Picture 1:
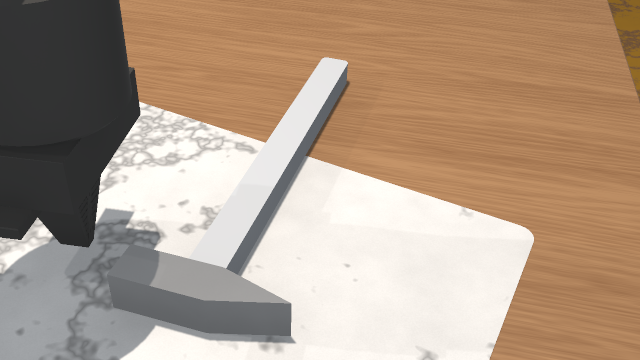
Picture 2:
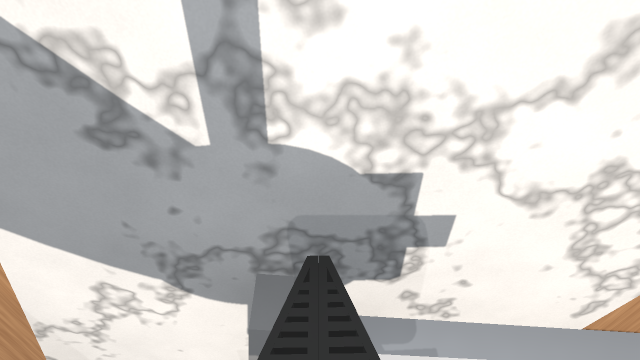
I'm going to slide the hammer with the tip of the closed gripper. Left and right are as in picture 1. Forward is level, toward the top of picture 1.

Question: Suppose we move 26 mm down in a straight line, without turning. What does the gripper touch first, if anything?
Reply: The table
